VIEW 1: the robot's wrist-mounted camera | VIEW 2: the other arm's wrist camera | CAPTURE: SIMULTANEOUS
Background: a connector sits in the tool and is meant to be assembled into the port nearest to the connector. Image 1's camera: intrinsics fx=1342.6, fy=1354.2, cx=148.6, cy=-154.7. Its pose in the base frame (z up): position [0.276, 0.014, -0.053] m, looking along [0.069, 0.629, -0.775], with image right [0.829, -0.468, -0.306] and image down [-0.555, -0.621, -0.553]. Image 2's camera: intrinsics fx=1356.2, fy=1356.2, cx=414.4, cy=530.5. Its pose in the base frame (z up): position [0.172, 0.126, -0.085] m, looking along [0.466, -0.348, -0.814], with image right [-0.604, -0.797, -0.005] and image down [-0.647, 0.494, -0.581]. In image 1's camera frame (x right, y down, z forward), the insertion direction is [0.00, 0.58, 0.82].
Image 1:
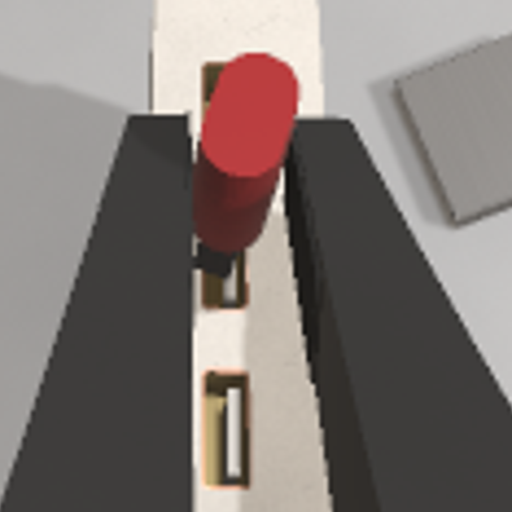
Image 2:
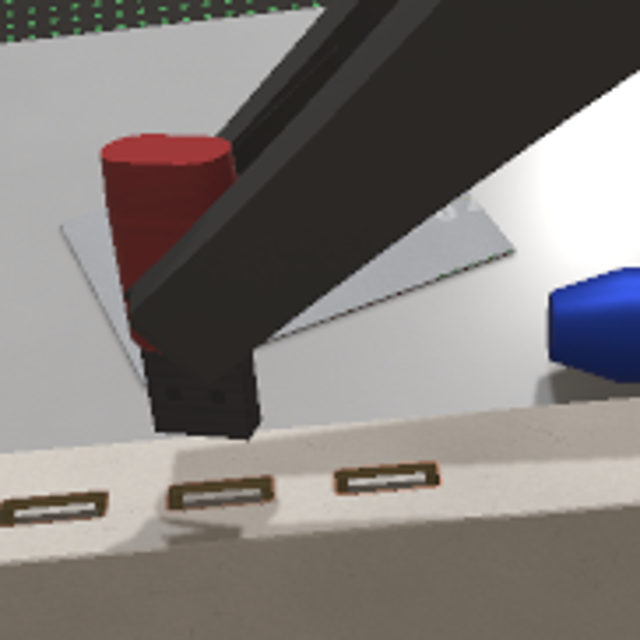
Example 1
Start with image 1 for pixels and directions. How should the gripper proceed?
Twist the connector 19° counterclockwise, as seen from its back end. Then guide it straight in.

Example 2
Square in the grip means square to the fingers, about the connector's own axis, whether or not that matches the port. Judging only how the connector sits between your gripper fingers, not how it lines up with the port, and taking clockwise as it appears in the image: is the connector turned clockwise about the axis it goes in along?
Yes

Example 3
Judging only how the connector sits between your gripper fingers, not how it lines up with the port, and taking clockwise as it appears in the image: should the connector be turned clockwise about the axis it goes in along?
No
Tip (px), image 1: [226, 228]
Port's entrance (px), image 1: [224, 257]
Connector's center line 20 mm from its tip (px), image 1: [239, 165]
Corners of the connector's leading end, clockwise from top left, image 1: [224, 178], [259, 190], [228, 281], [193, 268]
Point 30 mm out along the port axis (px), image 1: [236, 167]
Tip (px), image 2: [208, 427]
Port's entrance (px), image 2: [221, 493]
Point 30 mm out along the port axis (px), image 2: [187, 269]
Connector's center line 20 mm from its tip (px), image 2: [184, 271]
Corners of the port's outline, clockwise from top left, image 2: [169, 485], [272, 476], [273, 501], [167, 510]
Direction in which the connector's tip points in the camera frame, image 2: [0.05, 0.82, 0.58]
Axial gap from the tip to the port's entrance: 9.6 mm
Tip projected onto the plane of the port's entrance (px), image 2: [218, 494]
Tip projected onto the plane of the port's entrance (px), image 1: [223, 254]

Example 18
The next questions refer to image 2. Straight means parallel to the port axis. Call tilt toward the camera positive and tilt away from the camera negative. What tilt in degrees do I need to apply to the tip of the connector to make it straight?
-2°

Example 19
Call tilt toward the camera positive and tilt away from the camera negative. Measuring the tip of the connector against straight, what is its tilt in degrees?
+2°

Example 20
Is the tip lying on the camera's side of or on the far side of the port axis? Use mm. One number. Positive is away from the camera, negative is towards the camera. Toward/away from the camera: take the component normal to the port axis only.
-0.1
